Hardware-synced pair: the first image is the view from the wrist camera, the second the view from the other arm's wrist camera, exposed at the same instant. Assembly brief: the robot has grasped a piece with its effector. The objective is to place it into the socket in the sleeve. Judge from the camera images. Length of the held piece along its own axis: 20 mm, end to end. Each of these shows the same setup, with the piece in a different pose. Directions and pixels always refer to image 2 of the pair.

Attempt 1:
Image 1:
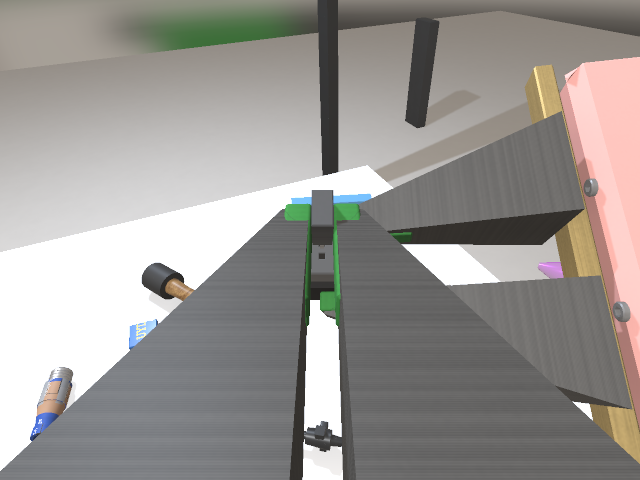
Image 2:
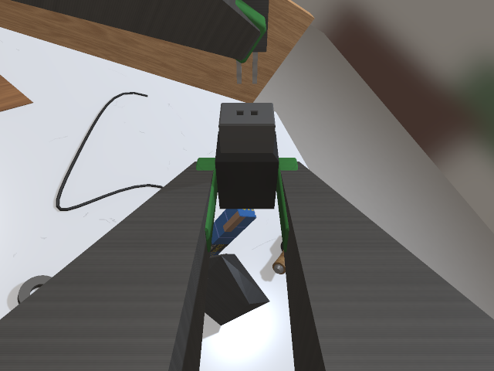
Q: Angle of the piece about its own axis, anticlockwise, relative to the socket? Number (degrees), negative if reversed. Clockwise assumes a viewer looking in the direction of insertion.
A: 0
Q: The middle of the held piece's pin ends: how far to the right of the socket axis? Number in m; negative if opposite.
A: 0.000
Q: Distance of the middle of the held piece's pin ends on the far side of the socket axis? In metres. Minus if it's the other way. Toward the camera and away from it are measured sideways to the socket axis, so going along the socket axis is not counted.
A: 0.000
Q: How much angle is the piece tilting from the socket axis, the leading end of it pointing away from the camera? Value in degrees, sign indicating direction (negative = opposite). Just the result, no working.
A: 0
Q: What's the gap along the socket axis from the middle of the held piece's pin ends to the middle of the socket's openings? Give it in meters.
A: 0.008 m

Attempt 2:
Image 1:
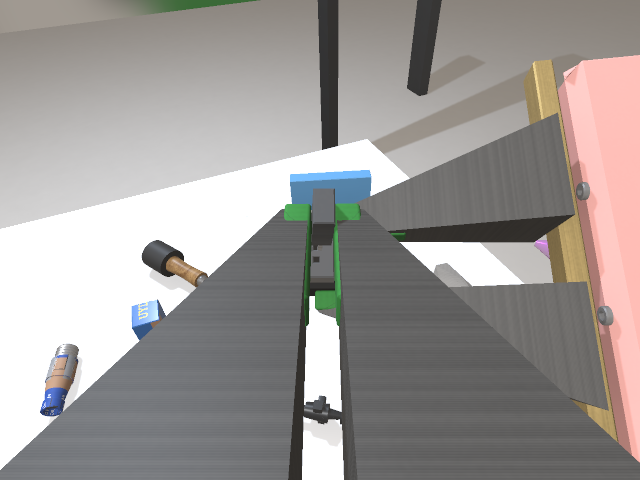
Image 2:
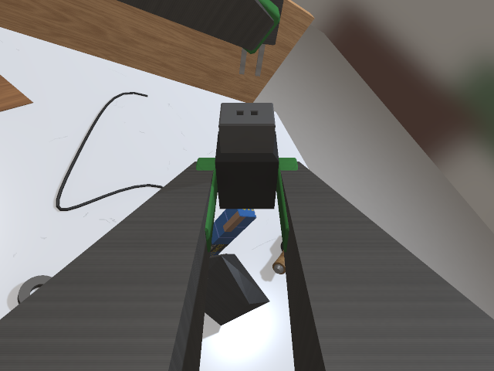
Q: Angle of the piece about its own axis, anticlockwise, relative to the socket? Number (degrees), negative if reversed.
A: 0
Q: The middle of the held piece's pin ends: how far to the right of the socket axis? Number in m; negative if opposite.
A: 0.001
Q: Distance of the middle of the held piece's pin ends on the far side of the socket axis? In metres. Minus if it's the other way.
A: -0.001
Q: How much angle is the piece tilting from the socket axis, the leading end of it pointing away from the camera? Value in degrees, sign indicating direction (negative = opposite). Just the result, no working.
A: 3
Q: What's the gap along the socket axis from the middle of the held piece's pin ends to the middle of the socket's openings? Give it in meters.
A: 0.010 m

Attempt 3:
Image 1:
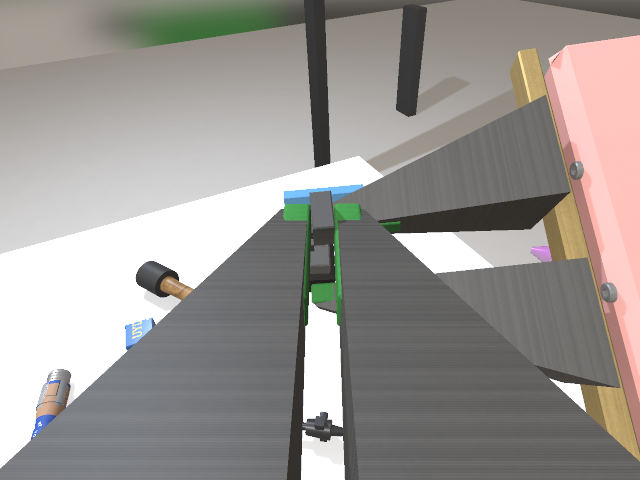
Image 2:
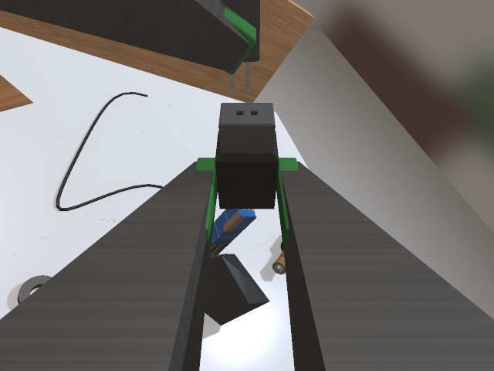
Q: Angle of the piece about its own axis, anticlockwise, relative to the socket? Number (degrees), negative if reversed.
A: 3
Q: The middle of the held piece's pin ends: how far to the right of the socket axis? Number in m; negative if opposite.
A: -0.001
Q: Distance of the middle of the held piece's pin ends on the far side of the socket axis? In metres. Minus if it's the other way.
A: -0.003
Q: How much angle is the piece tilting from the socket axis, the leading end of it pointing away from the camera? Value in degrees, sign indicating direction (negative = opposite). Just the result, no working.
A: 0
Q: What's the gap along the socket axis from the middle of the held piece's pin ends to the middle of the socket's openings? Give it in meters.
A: 0.007 m

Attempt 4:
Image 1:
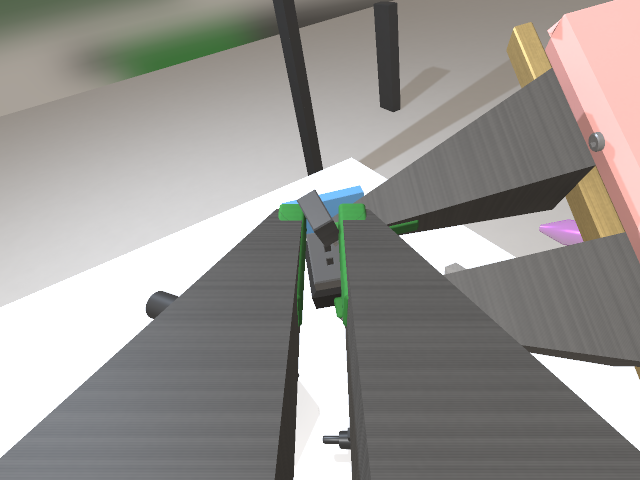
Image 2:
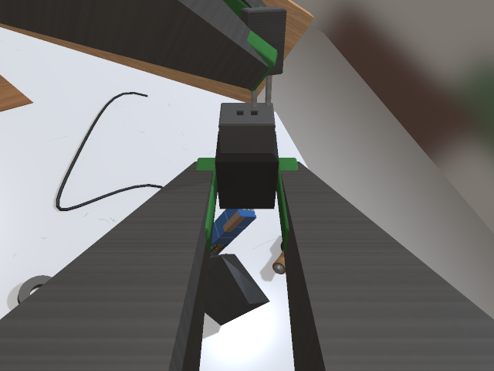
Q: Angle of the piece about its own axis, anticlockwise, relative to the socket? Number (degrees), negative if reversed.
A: 18
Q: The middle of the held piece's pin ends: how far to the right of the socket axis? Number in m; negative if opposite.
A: 0.003
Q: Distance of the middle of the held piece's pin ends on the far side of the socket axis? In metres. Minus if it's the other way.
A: -0.001
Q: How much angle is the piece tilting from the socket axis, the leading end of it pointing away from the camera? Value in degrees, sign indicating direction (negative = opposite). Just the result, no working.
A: -10
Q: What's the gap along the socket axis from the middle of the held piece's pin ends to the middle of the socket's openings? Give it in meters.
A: 0.003 m

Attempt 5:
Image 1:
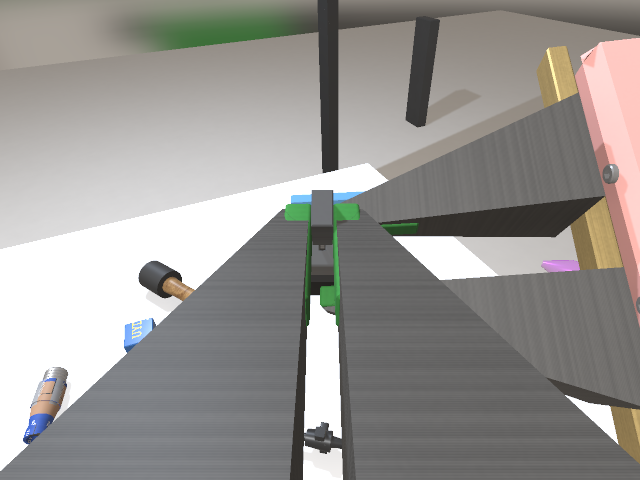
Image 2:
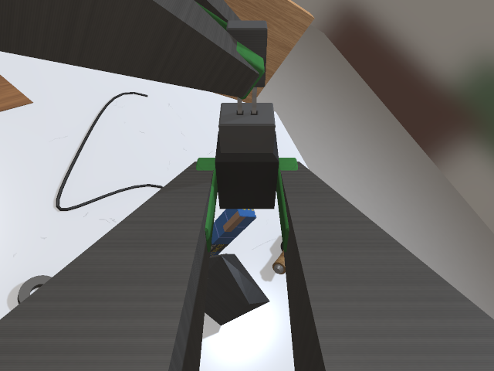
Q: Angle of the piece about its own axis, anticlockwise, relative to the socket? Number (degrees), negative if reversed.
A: 0
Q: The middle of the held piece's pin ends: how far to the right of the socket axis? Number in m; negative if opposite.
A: 0.000
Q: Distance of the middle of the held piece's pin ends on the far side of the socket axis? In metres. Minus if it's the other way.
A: 0.000
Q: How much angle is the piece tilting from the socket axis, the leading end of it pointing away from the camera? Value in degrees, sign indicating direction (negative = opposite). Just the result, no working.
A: 0
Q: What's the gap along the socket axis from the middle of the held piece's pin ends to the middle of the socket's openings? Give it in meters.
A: 0.000 m

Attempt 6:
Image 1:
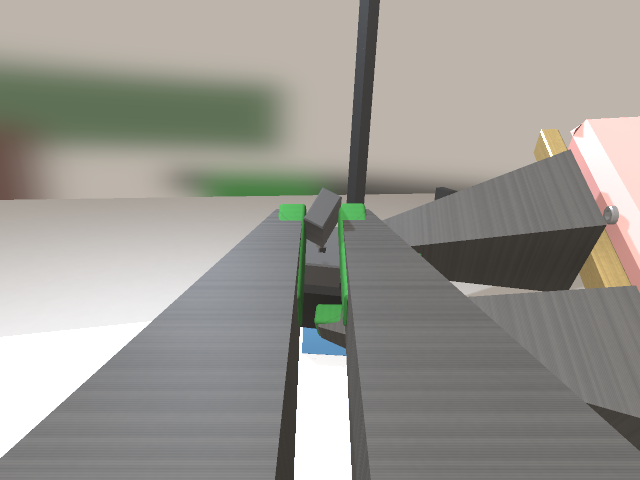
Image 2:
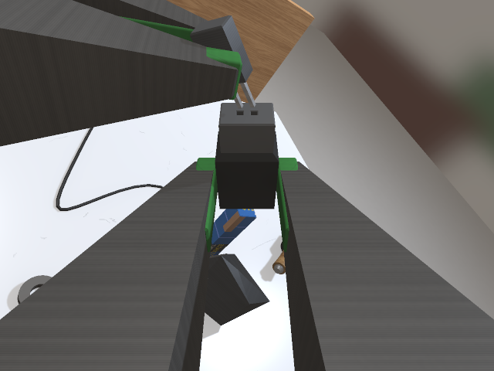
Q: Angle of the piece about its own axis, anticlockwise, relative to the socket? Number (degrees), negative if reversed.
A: -22
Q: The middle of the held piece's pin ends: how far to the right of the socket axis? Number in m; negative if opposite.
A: 0.000
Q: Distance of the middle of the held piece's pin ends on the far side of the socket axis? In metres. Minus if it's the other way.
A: 0.000
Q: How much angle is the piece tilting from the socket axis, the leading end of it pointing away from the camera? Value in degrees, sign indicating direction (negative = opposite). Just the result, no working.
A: 2
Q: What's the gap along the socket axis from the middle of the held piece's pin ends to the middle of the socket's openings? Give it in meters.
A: 0.002 m
